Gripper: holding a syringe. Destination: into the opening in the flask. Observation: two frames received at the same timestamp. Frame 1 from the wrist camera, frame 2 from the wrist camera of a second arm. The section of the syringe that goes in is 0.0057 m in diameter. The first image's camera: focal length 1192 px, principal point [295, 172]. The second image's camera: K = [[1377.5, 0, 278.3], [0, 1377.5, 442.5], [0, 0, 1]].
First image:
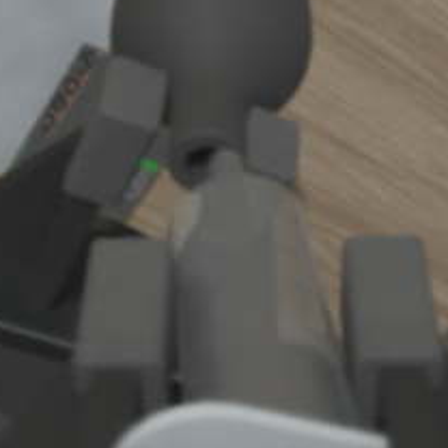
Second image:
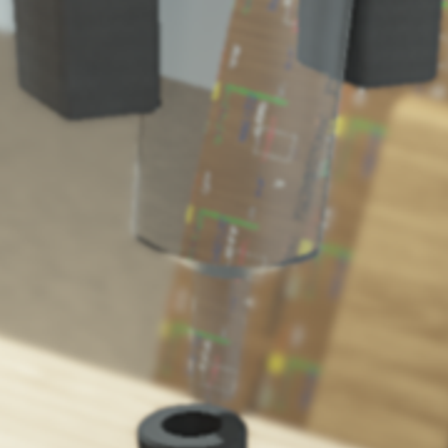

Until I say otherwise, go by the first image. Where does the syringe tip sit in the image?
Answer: [225, 163]
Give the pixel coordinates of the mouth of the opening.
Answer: [205, 164]
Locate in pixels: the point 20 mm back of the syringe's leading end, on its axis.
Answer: [241, 253]
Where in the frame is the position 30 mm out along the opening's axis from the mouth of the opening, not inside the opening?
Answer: [198, 307]
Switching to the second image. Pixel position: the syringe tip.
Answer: [211, 394]
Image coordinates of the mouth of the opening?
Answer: [192, 424]
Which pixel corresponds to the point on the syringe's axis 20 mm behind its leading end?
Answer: [230, 193]
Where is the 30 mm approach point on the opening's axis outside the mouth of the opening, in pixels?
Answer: [185, 113]
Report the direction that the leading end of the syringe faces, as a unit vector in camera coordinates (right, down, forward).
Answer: [-0.11, 0.91, 0.39]
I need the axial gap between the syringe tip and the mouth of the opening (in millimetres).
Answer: 2
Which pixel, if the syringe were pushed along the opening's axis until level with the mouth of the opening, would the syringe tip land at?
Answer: [211, 412]
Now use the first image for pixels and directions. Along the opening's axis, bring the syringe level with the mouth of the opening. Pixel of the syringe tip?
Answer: [225, 155]
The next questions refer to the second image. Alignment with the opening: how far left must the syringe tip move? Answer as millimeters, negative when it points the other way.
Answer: +2
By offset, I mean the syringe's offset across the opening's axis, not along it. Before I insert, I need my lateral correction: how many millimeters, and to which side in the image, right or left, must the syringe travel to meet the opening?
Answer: 2 mm, left
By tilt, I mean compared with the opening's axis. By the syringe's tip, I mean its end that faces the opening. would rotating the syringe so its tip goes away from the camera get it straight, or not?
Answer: yes
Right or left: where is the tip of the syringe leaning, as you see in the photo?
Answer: left
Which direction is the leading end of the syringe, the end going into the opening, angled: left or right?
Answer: left
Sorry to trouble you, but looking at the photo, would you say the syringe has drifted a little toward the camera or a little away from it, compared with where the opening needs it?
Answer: away
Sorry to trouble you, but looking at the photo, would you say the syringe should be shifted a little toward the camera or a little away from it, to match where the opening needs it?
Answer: toward
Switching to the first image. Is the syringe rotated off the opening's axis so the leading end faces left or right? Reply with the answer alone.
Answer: left
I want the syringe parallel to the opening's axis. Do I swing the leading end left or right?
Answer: right
